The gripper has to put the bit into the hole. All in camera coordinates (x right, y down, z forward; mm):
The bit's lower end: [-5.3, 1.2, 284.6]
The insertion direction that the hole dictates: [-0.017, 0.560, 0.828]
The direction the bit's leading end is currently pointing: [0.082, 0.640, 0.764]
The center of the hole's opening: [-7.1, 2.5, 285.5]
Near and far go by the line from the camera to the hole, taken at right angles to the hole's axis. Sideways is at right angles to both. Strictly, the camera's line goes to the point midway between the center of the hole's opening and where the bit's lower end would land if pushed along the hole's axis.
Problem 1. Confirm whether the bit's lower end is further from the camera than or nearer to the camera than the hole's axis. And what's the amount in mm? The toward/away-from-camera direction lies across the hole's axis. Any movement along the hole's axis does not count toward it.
Further, 1 mm
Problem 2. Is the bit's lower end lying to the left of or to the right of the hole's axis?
Right
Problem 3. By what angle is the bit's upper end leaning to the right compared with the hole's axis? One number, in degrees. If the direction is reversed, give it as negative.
-6
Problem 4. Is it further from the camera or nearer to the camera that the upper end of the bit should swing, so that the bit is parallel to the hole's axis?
Nearer
